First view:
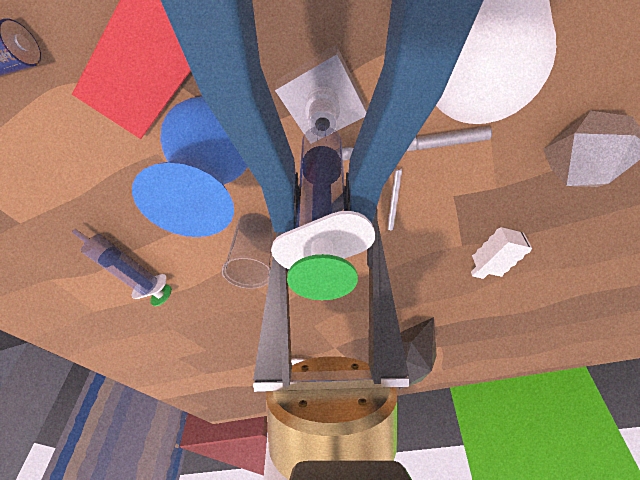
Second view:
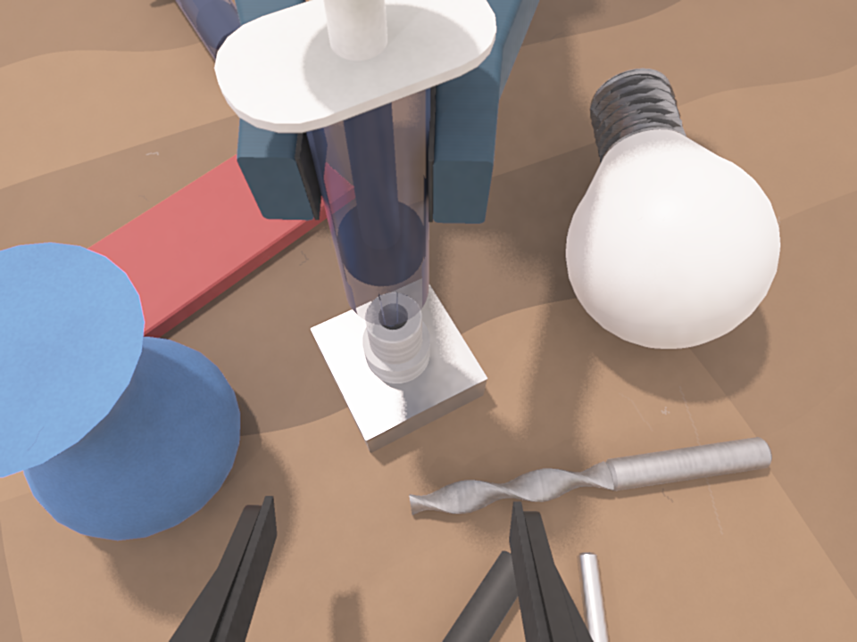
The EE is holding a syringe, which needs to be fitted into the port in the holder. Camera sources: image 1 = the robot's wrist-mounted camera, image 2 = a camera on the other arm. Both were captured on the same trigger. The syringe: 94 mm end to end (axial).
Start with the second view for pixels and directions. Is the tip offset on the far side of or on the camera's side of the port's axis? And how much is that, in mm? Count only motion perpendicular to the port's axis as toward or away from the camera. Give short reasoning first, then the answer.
The second view: tip at [390, 320], port at [393, 316]
The first view: tip at [321, 126], port at [322, 124]
Let g be the gap along the axis, d the offset away from the second view's camera, and s the offset to the right in the second view
s ≈ -0.7 mm
In the second view it looks -0.8 mm out along the axis: 0.46 g + 0.89 d = -0.8
In the first view it looks 1.0 mm out along the axis: 0.49 g - 0.86 d - 0.13 s = 1.0
Solving: g = 0.1 mm, d = -1.0 mm
Final answer: camera's side, 1.0 mm
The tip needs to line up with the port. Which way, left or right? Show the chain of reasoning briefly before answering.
Tip at [390, 320], port at [393, 316]
Gap along the axis ≈ 0.2 mm
Pushed straight in, it lands at [390, 320]
Its miss has a component of 2.8 px left
Scale that way ≈ 4.07 px/mm
Offset = 2.8 / 4.07 = 0.7 mm
Final answer: right
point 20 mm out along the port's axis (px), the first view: [322, 146]
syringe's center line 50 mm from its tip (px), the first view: [321, 190]
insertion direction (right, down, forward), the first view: [0.00, -0.73, 0.69]
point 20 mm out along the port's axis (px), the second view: [388, 274]
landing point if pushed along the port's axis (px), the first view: [321, 126]
